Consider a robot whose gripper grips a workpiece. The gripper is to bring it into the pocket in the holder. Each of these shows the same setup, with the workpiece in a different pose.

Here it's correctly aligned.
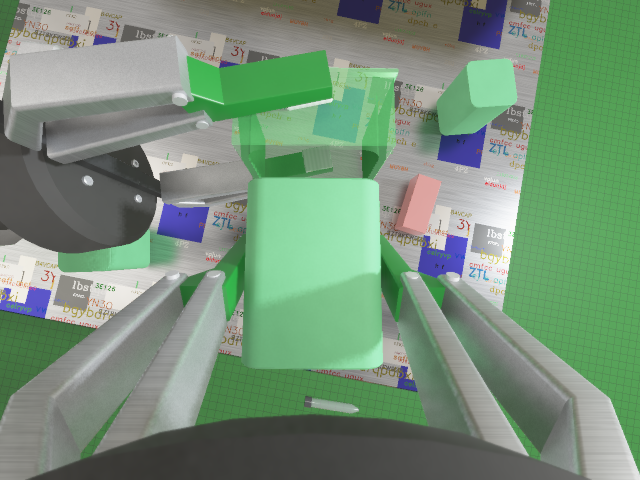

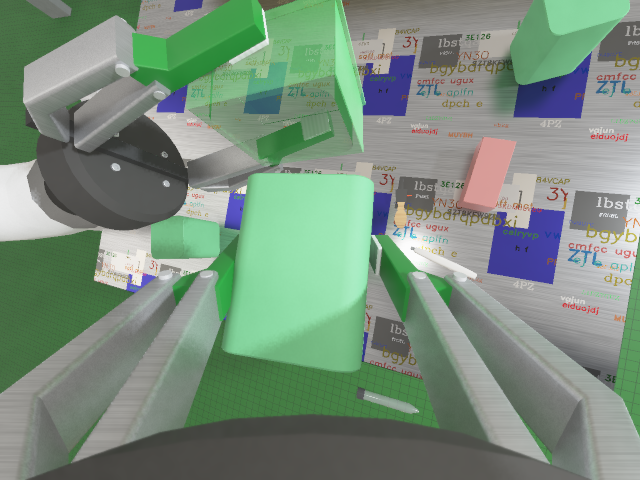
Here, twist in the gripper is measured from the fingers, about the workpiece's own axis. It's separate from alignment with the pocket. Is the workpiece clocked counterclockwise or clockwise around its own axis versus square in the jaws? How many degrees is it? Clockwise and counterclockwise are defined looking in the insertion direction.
Counterclockwise, 11.7 degrees
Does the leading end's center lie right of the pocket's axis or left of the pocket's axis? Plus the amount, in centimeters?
Right, 1.5 cm
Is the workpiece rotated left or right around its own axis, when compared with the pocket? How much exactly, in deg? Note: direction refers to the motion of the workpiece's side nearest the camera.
Right, 7.2 degrees
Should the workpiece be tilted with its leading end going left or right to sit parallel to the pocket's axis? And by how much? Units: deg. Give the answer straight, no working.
Left, 5.9 degrees

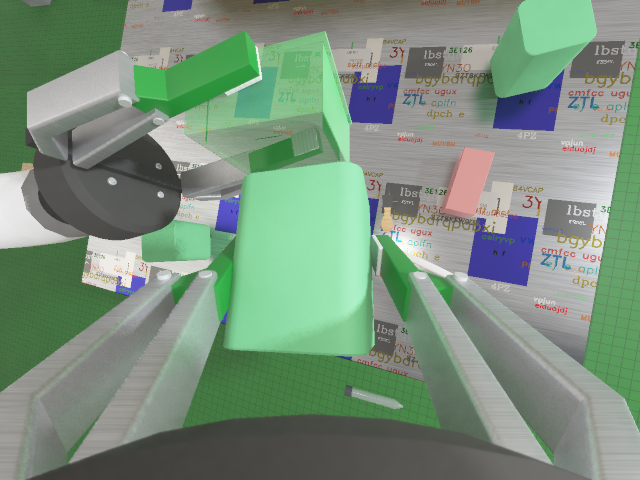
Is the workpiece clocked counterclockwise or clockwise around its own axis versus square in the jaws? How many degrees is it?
Counterclockwise, 15.7 degrees
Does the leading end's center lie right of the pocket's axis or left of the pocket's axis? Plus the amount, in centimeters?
Right, 1.8 cm
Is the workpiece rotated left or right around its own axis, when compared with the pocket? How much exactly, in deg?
Right, 1.1 degrees
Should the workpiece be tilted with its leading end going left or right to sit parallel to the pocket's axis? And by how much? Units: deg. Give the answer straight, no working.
Left, 2.0 degrees

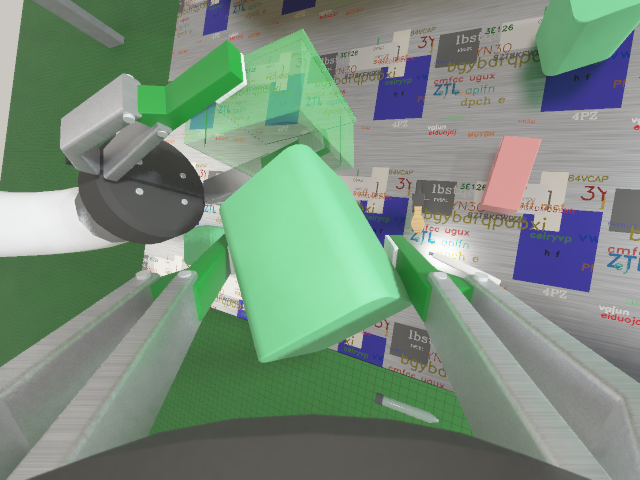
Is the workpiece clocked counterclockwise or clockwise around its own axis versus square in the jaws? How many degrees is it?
Counterclockwise, 33.3 degrees
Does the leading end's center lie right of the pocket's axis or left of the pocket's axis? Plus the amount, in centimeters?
Right, 0.6 cm
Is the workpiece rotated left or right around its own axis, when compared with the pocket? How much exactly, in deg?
Left, 2.3 degrees
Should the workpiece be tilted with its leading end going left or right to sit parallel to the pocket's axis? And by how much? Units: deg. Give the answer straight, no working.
Right, 18.8 degrees

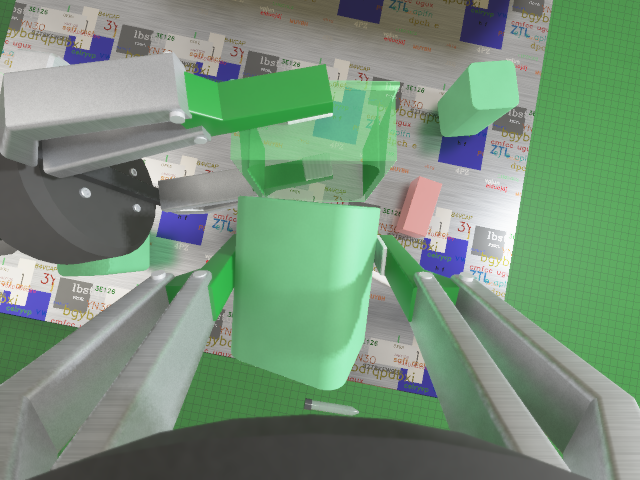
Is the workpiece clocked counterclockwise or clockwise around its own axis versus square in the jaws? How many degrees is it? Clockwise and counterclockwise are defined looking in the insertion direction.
Counterclockwise, 22.3 degrees
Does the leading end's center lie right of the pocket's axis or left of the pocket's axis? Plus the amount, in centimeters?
Right, 0.1 cm
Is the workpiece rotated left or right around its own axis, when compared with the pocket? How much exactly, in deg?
Left, 21.7 degrees
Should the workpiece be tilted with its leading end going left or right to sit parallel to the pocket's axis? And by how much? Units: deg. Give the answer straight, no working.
Left, 4.7 degrees
